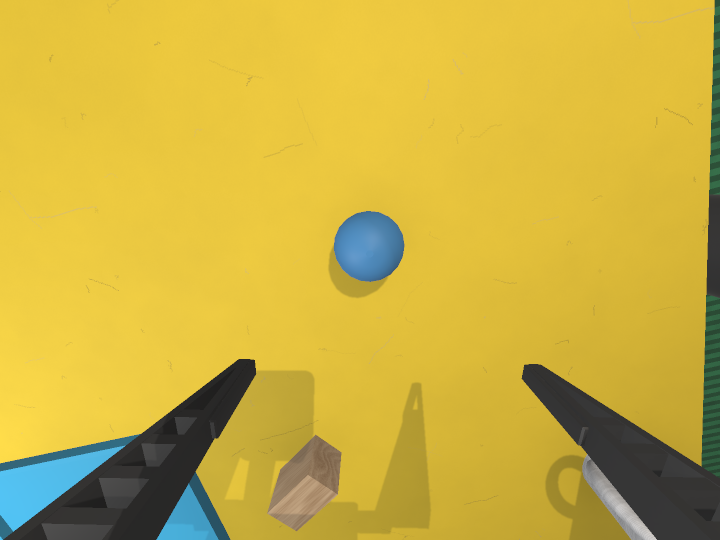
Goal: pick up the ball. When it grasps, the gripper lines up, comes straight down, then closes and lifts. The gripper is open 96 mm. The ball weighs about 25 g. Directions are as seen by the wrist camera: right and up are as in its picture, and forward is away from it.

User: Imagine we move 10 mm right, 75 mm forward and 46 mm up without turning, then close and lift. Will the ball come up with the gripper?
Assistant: Yes
